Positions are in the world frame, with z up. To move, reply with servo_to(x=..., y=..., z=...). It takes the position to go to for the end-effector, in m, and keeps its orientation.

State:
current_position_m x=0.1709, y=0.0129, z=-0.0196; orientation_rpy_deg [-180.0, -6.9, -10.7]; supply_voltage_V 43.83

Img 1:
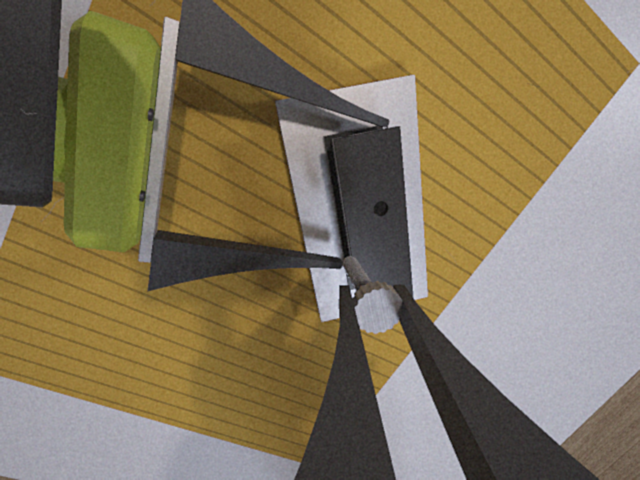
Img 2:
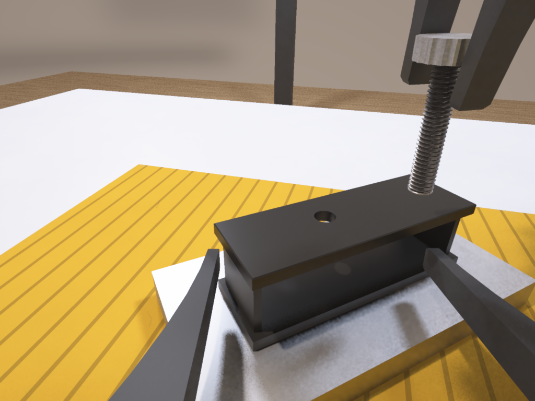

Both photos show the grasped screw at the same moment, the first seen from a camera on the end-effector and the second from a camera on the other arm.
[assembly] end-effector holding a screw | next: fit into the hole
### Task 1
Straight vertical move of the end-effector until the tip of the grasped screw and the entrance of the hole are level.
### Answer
servo_to(x=0.1709, y=0.0129, z=-0.0385)

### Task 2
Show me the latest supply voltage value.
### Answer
43.83 V

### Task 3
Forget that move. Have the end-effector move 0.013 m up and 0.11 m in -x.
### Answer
servo_to(x=0.0609, y=0.0129, z=-0.0066)
